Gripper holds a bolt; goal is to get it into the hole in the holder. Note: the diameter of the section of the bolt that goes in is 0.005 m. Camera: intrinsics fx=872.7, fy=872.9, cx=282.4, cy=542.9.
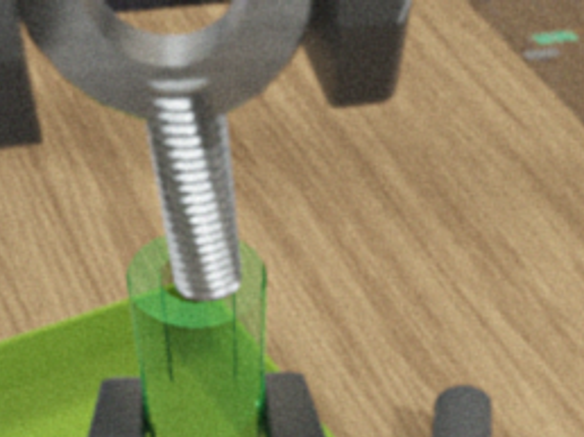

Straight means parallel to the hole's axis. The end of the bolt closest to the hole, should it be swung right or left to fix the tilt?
It should be swung left.

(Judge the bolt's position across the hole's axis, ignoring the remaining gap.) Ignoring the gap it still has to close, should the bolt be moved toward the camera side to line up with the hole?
No

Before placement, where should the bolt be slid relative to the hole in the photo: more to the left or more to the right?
It should be slid more to the left.

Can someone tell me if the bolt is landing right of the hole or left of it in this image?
It's landing right of it.

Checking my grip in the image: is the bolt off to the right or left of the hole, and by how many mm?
Right, 0.9 mm
